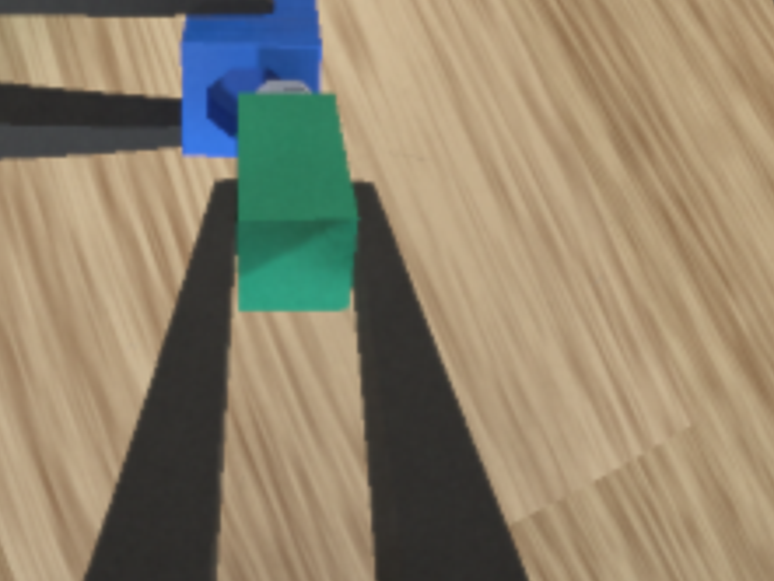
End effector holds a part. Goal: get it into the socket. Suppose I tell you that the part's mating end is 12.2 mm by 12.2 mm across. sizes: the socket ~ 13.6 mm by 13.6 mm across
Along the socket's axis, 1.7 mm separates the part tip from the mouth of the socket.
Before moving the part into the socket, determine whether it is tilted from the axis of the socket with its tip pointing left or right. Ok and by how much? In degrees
left, 1.6°
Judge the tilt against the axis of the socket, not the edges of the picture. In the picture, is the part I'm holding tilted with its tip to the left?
Yes
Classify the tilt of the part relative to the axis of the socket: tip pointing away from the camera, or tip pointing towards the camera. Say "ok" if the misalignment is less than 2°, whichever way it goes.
ok
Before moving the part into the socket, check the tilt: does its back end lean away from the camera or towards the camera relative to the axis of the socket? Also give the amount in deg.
away, 0.4°
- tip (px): [282, 112]
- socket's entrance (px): [250, 104]
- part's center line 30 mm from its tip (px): [293, 234]
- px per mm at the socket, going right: 6.4
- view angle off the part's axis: 33.2°
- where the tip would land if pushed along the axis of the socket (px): [282, 106]
